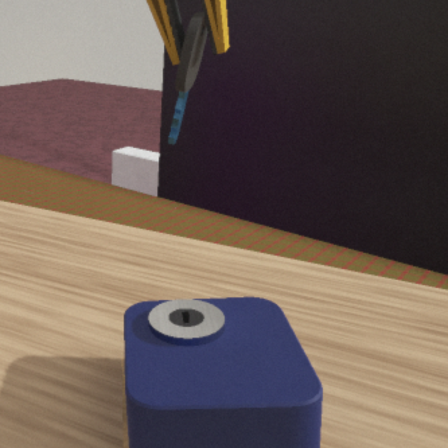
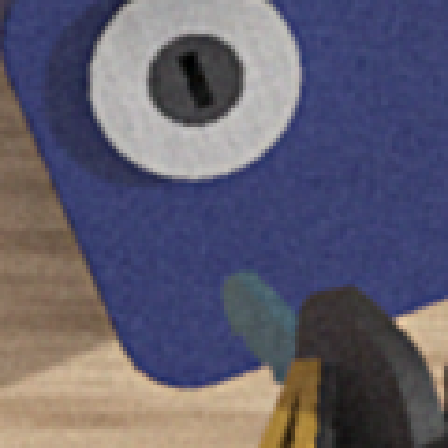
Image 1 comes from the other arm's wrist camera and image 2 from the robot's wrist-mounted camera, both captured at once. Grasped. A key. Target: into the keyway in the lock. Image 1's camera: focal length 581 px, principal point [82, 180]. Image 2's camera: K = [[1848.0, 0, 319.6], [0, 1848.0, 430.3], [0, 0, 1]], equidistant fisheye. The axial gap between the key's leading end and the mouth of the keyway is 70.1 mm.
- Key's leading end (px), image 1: [171, 143]
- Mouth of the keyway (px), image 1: [186, 317]
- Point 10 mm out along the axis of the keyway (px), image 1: [185, 294]
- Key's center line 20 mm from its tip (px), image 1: [184, 88]
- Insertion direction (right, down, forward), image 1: [0.08, 0.95, 0.29]
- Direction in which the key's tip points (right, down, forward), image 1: [-0.15, 0.90, 0.40]
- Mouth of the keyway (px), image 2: [195, 80]
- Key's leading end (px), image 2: [232, 293]
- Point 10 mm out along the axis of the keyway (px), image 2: [203, 102]
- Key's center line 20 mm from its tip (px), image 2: [310, 378]
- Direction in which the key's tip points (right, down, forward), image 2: [-0.41, -0.46, 0.79]
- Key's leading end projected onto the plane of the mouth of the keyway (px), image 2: [172, 88]
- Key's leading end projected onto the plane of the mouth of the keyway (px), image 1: [177, 317]
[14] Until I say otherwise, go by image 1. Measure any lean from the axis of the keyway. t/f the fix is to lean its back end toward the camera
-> false
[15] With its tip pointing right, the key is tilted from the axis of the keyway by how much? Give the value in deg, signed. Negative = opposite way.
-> -14.1
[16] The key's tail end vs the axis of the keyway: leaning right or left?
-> Right
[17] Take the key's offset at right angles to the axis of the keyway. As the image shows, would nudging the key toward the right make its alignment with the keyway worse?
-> No
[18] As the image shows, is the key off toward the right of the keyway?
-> No
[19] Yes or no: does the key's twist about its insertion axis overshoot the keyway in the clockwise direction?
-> Yes
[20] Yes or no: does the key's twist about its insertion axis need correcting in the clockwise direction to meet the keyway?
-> No
